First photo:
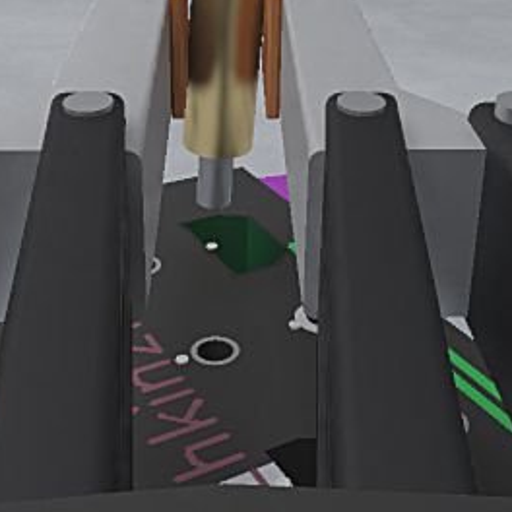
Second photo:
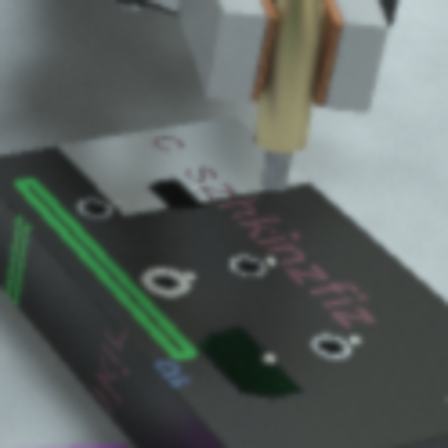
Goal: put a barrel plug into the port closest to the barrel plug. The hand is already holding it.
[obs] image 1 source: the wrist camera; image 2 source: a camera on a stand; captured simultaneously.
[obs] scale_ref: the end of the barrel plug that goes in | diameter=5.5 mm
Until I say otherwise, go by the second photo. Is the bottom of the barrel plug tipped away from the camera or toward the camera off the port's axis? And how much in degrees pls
toward, 3°

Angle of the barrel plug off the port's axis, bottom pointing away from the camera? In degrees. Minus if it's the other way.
-3

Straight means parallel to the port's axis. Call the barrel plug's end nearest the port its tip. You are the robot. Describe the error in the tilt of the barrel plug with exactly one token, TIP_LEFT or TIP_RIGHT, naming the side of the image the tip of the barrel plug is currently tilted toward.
TIP_RIGHT

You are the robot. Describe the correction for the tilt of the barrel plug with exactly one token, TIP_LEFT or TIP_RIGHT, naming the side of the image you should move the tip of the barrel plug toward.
TIP_LEFT

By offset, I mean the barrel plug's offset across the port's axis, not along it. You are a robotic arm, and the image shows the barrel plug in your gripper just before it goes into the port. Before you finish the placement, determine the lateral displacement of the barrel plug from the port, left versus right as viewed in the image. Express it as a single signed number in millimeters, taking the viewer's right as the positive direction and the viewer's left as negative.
+1 mm

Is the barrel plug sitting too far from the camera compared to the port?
No

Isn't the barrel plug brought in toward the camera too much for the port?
Yes
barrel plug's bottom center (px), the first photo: [213, 204]
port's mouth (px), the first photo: [215, 350]
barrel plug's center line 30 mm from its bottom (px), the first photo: [225, 28]
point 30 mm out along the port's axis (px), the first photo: [214, 180]
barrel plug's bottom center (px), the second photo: [273, 188]
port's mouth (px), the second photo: [248, 266]
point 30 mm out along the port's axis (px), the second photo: [275, 149]
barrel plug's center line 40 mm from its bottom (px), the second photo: [298, 11]
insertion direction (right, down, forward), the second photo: [-0.05, 0.81, 0.58]
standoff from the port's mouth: 23 mm
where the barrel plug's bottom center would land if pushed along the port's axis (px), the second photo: [252, 279]
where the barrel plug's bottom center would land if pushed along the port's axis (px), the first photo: [213, 332]
